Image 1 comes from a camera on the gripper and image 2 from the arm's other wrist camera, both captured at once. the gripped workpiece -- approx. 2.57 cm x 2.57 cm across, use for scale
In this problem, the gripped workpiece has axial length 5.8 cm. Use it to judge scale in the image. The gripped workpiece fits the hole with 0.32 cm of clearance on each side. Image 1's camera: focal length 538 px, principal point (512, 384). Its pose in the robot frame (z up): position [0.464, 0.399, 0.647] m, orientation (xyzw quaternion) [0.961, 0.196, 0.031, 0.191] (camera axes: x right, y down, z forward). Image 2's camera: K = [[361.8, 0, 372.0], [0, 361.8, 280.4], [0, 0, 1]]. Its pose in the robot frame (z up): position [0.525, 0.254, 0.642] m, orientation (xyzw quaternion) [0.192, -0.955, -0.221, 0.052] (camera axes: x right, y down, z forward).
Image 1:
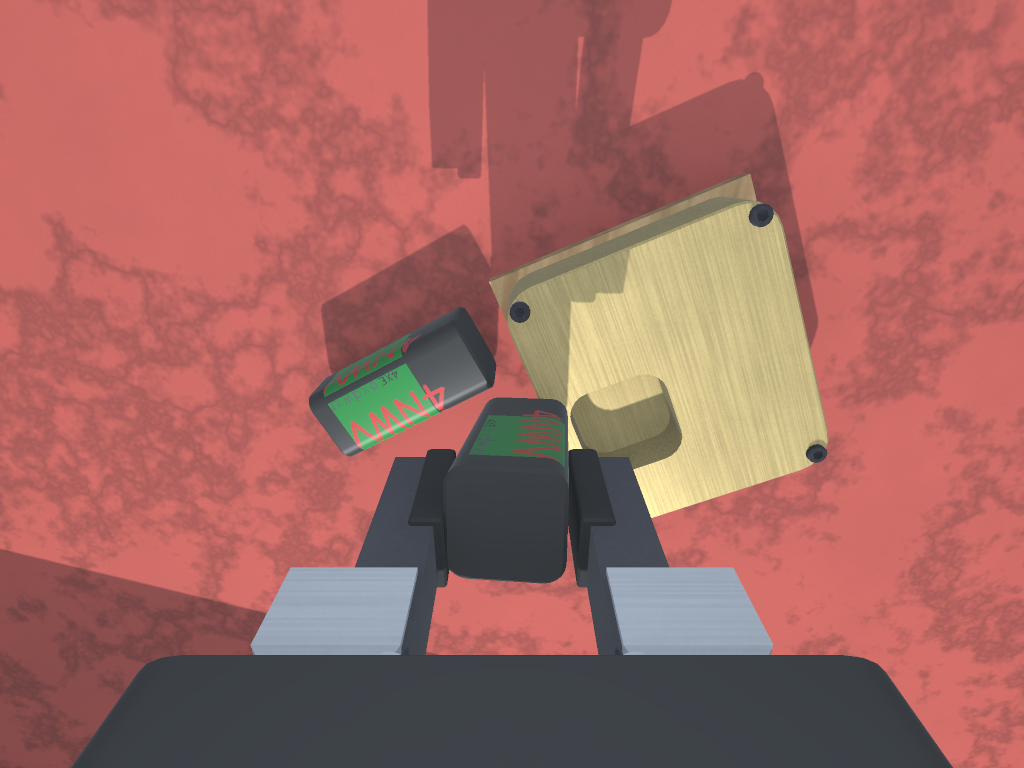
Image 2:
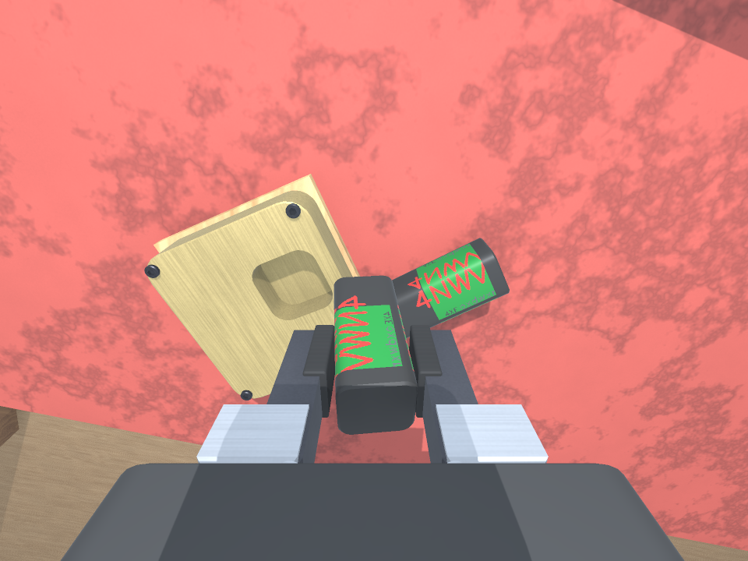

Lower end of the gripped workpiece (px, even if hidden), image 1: (524, 437)
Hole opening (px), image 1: (626, 427)
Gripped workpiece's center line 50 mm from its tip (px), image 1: (508, 510)
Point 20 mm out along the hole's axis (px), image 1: (639, 458)
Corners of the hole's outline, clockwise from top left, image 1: (563, 402), (660, 366), (688, 450), (596, 482)
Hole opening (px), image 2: (293, 286)
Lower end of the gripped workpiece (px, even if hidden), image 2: (363, 298)
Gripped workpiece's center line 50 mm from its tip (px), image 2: (374, 391)
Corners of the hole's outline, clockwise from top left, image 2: (245, 270), (308, 244), (338, 302), (279, 324)
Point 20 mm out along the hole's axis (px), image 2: (284, 308)
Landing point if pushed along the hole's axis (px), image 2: (363, 288)
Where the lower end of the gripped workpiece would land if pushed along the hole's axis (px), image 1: (524, 423)

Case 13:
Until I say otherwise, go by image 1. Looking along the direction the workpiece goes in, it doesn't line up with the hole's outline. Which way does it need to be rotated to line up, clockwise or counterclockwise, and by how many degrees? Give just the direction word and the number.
counterclockwise 23

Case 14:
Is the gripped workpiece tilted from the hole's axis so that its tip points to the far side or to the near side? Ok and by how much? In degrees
Far side, 10°

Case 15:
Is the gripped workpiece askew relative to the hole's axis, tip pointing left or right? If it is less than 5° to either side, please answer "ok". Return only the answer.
ok

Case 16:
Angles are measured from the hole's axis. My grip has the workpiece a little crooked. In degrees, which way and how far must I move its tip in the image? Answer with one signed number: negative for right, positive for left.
2°

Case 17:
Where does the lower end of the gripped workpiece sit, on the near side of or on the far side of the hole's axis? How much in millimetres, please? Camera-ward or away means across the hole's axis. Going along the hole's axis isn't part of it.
Near side, 8.6 mm

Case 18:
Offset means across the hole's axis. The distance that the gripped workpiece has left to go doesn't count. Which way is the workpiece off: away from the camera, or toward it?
toward
